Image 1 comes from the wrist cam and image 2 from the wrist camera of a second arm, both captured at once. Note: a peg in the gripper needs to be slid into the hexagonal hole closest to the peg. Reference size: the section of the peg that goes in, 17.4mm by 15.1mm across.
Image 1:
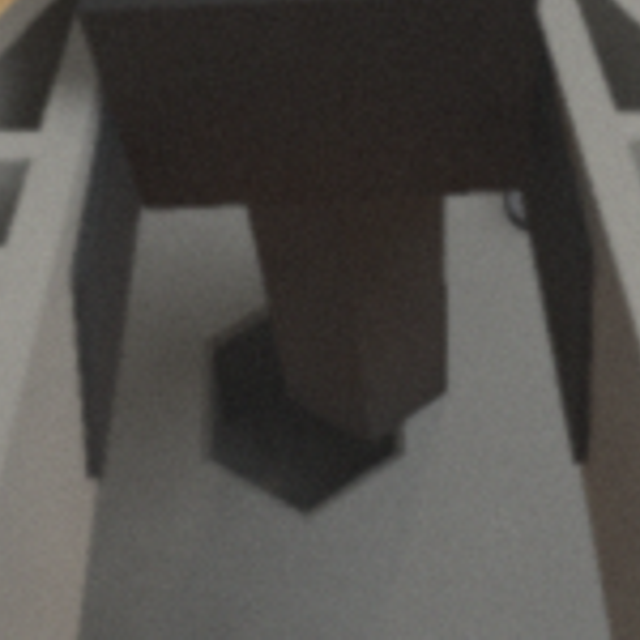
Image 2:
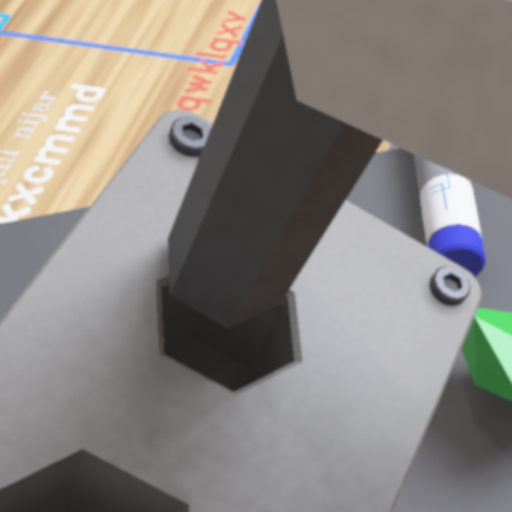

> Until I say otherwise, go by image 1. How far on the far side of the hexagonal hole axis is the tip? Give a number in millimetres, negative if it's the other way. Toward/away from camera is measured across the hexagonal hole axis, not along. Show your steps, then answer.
Image 1: tip at x=367, y=348, hexagonal hole at x=302, y=397
Image 2: tip at x=224, y=271, hexagonal hole at x=229, y=321
Let g be the gap along the axis, d the offset away from image 1's camera, and s the offset to the right in image 1
s ≈ 6.3 mm
In image 1 it looks 3.7 mm out along the axis: 0.33 g + 0.94 d - 0.05 s = 3.7
In image 2 it looks 5.9 mm out along the axis: 0.55 g + 0.07 d + 0.83 s = 5.9
Solving: g = 0.7 mm, d = 4.0 mm
Final answer: 4.0
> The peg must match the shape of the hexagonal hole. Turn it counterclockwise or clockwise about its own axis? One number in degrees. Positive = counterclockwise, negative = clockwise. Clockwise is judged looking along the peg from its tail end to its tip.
0
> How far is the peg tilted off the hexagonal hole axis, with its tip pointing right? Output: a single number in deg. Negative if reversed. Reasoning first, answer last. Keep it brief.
Tip at x=367, y=348
50 mm back along its center line: x=340, y=121
If it were straight, that would be at x=369, y=95
The difference has a component of 29.5 px left
At about 13.27 px/mm, that's 29.5 / 13.27 = 2.2 mm
Its tail end leans asin(2.2 / 50) = 3° that way, so its tip points right
Final answer: 3
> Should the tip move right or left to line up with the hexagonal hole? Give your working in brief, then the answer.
Tip at x=367, y=348, hexagonal hole at x=302, y=397
Gap along the axis ≈ 0.7 mm
Pushed straight in, it lands at x=367, y=351
Its miss has a component of 65.8 px right
Scale that way ≈ 10.38 px/mm
Offset = 65.8 / 10.38 = 6.3 mm
Final answer: left
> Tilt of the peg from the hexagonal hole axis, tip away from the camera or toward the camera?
away
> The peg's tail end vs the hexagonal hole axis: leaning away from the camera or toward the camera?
toward
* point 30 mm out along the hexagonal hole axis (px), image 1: x=293, y=265
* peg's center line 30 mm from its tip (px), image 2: x=289, y=142
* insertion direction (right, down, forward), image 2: [-0.38, 0.45, 0.81]
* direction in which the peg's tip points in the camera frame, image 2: [-0.40, 0.40, 0.83]
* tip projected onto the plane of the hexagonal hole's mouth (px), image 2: x=223, y=273
